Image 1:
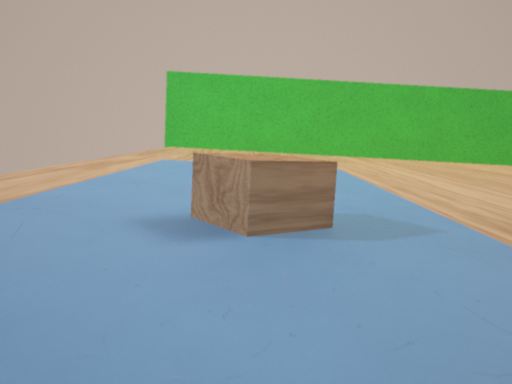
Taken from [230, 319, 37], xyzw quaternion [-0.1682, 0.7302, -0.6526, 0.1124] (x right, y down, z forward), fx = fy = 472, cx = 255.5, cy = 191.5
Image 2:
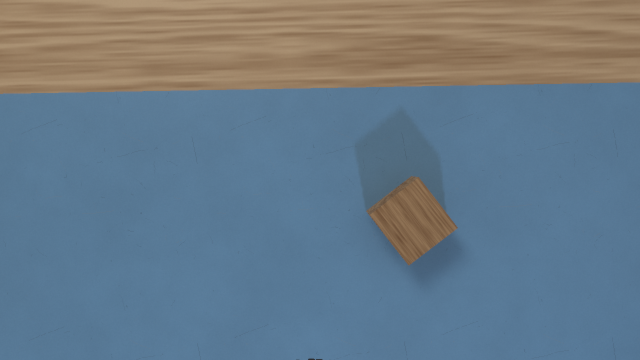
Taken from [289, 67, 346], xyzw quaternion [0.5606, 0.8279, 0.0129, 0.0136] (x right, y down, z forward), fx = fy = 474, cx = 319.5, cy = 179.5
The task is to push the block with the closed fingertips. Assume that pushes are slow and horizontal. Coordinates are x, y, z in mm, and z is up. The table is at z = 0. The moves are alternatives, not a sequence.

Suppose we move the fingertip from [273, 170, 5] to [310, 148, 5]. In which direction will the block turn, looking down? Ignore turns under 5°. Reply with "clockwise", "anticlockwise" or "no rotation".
clockwise

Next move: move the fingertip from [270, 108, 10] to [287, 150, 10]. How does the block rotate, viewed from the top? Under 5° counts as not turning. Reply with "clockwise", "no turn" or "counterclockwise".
clockwise
